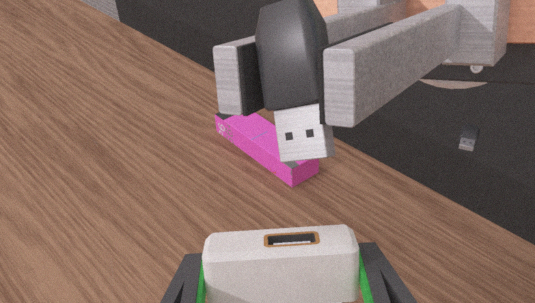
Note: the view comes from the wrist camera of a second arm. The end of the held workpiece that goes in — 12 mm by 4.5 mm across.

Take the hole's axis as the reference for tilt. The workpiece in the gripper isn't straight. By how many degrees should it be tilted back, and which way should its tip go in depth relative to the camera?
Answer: 18°, tip away from the camera
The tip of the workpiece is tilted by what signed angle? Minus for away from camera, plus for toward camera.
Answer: +18°
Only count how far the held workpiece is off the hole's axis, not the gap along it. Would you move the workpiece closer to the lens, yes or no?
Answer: No
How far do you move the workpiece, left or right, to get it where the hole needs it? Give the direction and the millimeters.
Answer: 4.9 mm left
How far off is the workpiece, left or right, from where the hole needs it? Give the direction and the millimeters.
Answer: 4.9 mm right
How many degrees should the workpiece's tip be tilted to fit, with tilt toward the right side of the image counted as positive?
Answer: -5°
